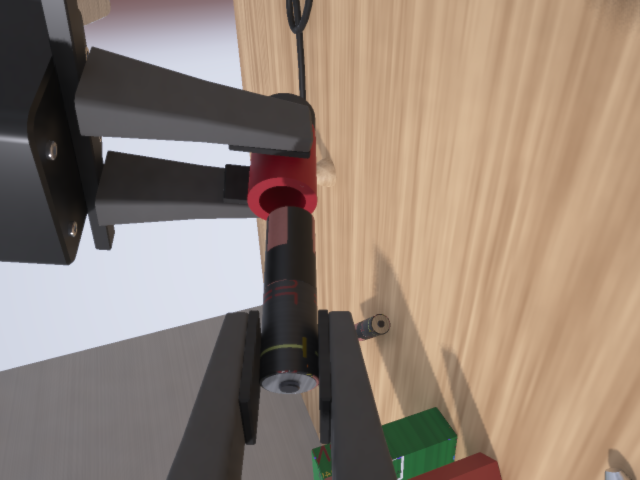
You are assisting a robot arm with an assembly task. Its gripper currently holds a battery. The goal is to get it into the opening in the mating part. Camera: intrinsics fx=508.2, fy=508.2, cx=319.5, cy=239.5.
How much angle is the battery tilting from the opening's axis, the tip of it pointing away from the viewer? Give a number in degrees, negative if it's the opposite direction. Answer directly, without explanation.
+0.4
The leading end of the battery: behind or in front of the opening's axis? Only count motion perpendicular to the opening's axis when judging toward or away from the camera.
in front
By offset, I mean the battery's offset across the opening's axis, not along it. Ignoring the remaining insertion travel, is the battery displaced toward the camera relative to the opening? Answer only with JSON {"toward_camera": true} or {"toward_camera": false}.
{"toward_camera": true}
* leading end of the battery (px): (290, 221)
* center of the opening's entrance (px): (282, 201)
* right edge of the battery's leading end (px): (314, 221)
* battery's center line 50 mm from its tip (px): (289, 384)
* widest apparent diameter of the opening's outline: 47 px
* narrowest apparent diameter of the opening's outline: 31 px
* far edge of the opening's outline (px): (282, 216)
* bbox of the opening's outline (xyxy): [258, 185, 305, 216]
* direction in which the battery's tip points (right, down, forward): [-0.03, -0.79, 0.61]
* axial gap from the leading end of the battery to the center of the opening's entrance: 13.3 mm
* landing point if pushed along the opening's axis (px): (291, 188)
